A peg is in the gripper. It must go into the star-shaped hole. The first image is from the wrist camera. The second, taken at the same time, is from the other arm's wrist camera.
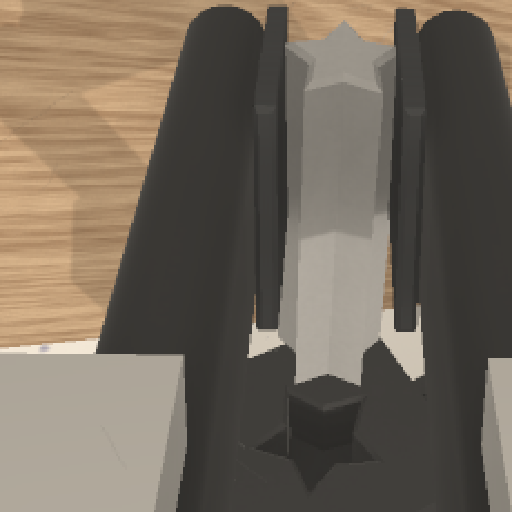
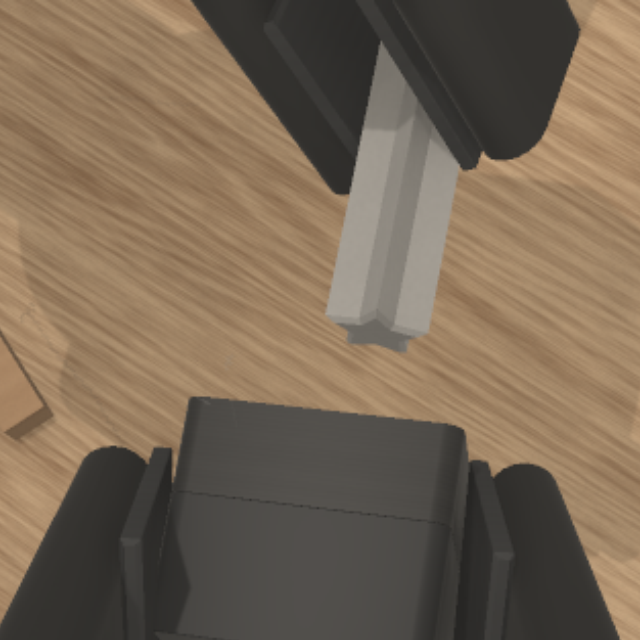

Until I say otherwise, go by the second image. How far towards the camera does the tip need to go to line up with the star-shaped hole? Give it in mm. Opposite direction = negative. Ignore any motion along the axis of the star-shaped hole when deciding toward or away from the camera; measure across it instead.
0

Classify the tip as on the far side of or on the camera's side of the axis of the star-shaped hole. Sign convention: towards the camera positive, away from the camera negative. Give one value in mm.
0

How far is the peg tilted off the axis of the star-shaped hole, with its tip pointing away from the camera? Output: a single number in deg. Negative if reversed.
+1

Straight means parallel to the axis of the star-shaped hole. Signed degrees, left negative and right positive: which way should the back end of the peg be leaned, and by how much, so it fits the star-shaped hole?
-2°

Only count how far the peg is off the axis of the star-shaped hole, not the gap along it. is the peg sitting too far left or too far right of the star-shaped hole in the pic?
too far right

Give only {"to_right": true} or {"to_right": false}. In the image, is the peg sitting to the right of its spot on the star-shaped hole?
{"to_right": true}
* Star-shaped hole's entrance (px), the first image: (318, 436)
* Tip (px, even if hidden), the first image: (328, 353)
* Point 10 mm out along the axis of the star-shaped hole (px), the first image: (318, 384)
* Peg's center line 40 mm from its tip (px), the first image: (343, 77)
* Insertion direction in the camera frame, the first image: [-0.04, 0.72, 0.69]
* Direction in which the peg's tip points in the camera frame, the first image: [-0.07, 0.73, 0.68]
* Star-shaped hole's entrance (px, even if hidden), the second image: (342, 455)
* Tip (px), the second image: (375, 335)
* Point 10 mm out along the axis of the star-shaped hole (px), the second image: (356, 369)
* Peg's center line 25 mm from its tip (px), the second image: (415, 131)
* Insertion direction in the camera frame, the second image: [-0.15, 0.97, -0.17]
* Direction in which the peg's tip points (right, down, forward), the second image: [-0.18, 0.97, -0.16]
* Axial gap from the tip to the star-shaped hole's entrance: 14 mm
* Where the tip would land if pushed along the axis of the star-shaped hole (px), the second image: (356, 457)
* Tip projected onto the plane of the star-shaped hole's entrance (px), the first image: (327, 429)

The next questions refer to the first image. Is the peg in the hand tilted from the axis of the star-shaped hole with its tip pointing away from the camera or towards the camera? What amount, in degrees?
Towards, 1°

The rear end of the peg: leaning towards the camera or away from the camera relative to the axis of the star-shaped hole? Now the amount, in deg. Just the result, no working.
Away, 1°
